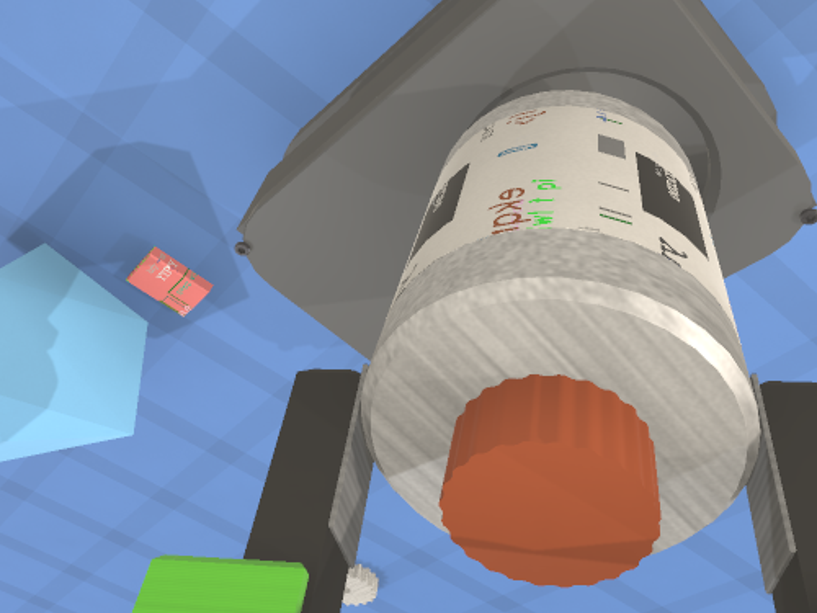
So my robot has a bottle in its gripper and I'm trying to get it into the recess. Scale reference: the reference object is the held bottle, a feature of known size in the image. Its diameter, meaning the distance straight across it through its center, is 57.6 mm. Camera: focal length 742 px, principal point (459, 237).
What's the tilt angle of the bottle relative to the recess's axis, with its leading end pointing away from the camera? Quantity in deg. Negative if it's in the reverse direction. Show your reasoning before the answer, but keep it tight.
If it were straight, the bottle would be seen about 36° from end-on
It's seen about 29° from end-on
Its tail end leans 36 - 29 = 7° toward the camera, so its leading end points away from the camera
Final answer: 7

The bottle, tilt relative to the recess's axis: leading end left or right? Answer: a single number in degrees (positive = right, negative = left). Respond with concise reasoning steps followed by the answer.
Leading end at (564, 209)
50 mm back along its center line: (556, 355)
If it were straight, that would be at (565, 379)
The difference has a component of 8.4 px left
At about 5.94 px/mm, that's 8.4 / 5.94 = 1.4 mm
Its tail end leans asin(1.4 / 50) = 2° that way, so its leading end points right
Final answer: 2

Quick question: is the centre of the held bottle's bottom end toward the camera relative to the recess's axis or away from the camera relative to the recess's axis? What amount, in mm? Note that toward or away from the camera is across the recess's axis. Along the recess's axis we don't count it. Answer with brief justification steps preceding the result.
Leading end at (564, 209), recess at (582, 190)
Gap along the axis ≈ 12.5 mm
Pushed straight in, it lands at (563, 178)
Its miss has a component of 12.4 px toward the camera
Scale that way ≈ 3.49 px/mm
Offset = 12.4 / 3.49 = 3.6 mm
Final answer: 3.6 mm toward
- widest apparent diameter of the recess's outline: 253 px
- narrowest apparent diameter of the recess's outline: 207 px
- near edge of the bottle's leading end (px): (560, 96)
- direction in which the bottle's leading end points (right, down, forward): [0.14, -0.52, 0.84]
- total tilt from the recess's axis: 7 degrees
